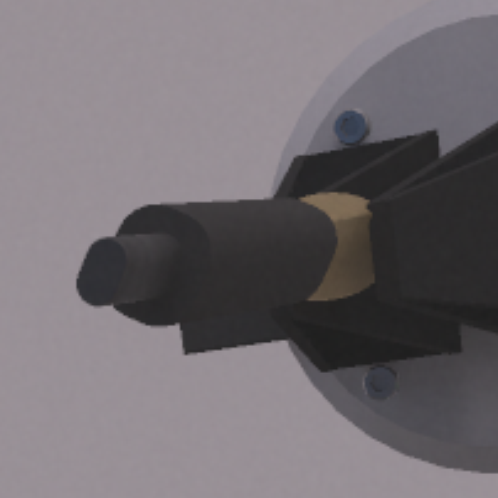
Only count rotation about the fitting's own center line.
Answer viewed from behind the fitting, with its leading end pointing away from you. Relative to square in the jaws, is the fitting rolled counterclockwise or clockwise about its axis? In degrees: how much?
32° counterclockwise
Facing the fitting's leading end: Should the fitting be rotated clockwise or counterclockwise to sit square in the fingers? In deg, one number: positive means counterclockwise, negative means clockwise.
32
